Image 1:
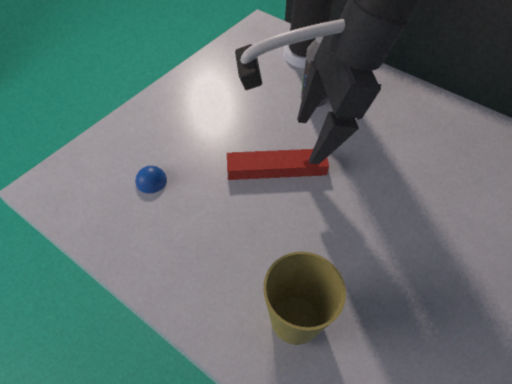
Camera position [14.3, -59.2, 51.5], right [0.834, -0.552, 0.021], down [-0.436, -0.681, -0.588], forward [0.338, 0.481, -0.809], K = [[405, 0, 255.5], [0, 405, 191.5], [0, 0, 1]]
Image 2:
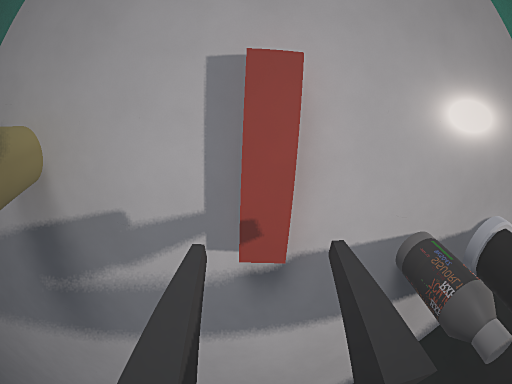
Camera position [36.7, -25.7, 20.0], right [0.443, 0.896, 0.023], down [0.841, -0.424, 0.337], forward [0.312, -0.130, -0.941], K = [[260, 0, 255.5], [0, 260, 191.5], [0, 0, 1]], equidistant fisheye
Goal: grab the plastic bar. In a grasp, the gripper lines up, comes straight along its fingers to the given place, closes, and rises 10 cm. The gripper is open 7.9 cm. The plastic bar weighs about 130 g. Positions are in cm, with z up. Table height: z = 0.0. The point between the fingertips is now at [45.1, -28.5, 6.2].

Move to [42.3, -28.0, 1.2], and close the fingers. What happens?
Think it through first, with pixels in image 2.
Open fingertips: [203, 184] and [306, 182]
Their height above the table: 1.2 cm
Way in: clear.
The fingers overlap it by 1.4 cm from their tips.
Width at the pads: 3.9 cm
Once gripped, the pads press on it about 5° from head-on.
Weight: about 130 g
Center of mass: [267, 162]
The pads can hold that.
Answer: It's held firmly, and lifts cleanly.
